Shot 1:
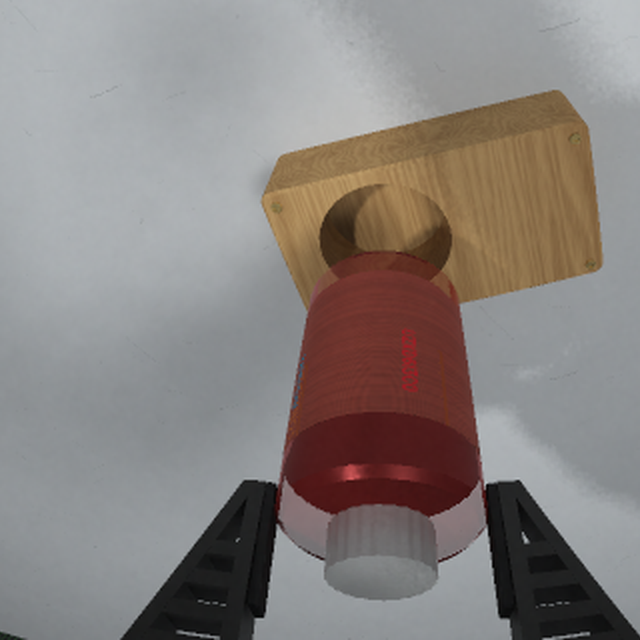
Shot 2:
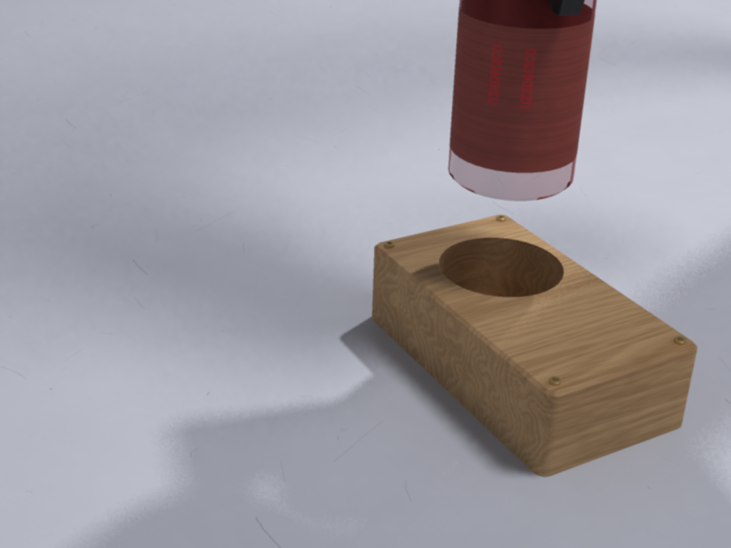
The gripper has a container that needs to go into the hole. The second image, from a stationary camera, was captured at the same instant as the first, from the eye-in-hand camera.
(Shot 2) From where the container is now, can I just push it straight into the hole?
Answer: Yes. It's lined up and straight, so push it straight in.
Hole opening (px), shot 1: (385, 242)
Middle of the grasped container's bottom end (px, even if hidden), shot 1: (384, 308)
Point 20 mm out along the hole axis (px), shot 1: (384, 275)
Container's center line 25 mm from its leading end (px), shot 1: (383, 365)
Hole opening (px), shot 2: (501, 265)
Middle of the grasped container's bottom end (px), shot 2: (510, 176)
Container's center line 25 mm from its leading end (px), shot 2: (516, 111)
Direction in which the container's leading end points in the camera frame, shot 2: [-0.03, 0.87, 0.49]
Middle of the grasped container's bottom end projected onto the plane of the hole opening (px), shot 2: (501, 266)
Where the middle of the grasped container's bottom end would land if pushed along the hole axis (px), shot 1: (386, 242)
